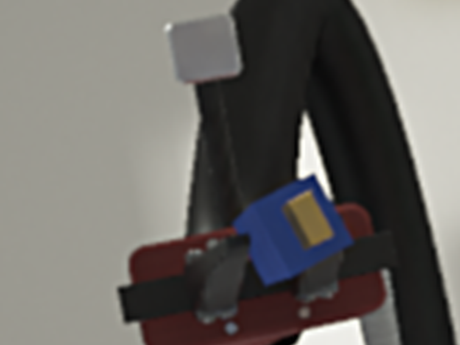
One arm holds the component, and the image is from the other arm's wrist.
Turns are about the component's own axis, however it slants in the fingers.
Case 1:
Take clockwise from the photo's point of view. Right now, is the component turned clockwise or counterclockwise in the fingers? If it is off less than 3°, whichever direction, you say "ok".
Counterclockwise
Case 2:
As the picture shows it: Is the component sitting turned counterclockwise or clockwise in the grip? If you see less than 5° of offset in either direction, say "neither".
Counterclockwise
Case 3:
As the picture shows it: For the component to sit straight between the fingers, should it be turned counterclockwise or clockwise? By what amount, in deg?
Clockwise, 16.8°
